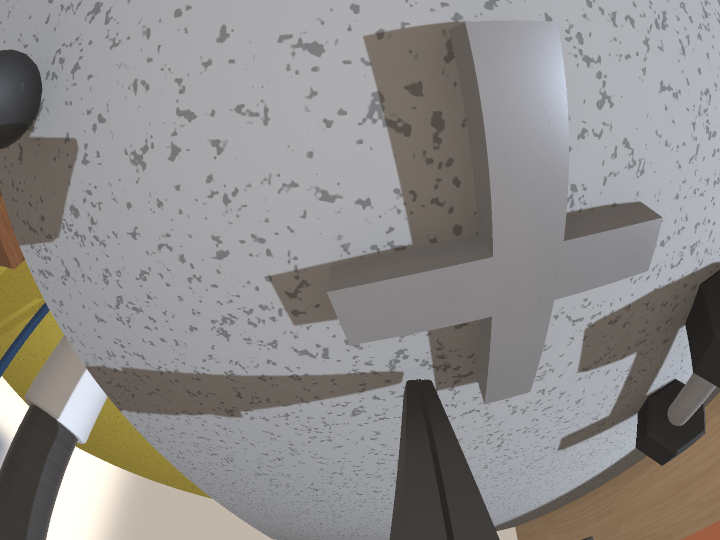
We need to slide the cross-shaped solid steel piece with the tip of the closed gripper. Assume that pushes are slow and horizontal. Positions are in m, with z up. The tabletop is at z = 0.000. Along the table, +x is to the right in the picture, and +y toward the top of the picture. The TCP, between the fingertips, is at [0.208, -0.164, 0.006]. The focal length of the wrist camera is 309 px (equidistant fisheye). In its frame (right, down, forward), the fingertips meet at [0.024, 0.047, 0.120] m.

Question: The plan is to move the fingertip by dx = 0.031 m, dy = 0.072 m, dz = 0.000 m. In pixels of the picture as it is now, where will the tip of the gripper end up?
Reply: [545, 231]

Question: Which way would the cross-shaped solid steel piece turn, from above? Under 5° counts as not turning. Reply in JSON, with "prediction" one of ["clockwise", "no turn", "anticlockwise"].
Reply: {"prediction": "no turn"}

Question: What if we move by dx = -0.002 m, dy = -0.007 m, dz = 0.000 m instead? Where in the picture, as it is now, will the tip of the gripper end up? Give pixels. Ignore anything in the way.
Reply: [411, 393]

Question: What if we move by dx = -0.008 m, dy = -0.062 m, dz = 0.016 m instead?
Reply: [388, 469]
